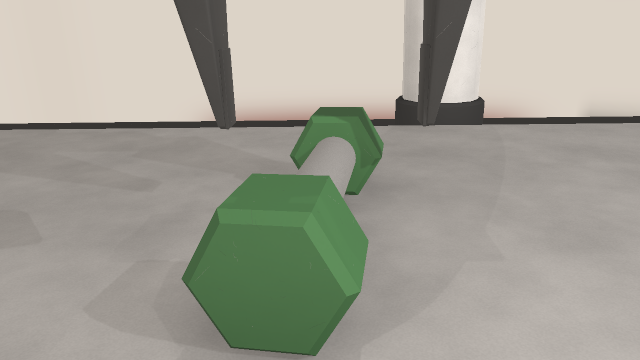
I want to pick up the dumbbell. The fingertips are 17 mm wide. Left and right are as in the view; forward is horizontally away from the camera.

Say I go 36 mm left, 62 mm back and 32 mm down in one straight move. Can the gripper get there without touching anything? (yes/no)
yes
